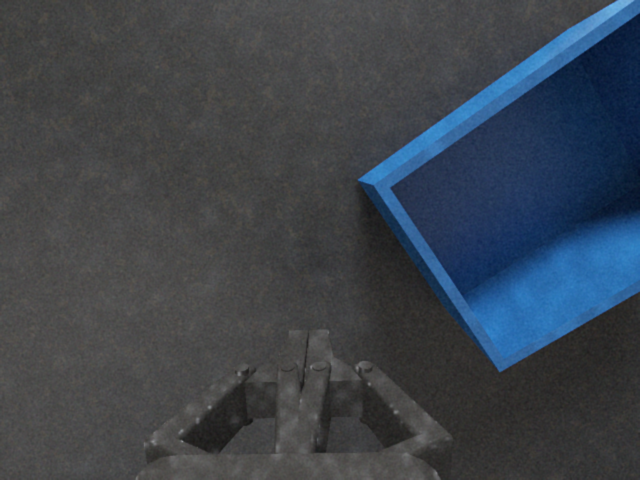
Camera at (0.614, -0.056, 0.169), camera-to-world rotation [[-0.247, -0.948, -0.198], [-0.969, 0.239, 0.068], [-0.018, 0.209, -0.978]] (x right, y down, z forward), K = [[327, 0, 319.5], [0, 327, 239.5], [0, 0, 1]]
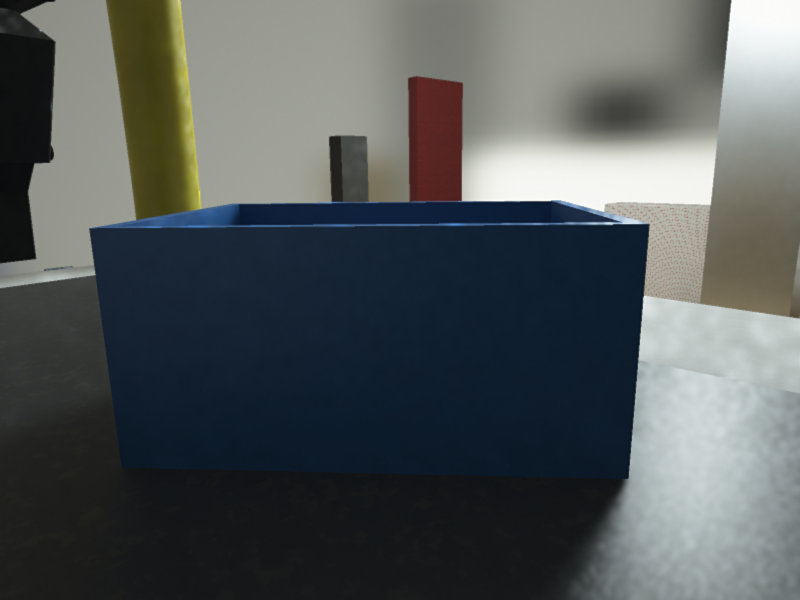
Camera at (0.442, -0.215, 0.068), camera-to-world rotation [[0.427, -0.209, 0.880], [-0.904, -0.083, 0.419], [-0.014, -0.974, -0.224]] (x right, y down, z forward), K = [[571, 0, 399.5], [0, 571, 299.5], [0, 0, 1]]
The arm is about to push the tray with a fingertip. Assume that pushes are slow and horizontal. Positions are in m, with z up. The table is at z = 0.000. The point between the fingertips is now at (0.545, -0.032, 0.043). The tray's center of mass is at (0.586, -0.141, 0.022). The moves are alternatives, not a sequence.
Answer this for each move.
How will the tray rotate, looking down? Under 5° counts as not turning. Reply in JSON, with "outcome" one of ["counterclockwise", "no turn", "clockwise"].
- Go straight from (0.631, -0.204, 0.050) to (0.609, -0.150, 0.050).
{"outcome": "counterclockwise"}
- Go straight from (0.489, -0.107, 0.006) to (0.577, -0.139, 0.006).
{"outcome": "clockwise"}
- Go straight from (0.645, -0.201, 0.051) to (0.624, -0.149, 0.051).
{"outcome": "counterclockwise"}
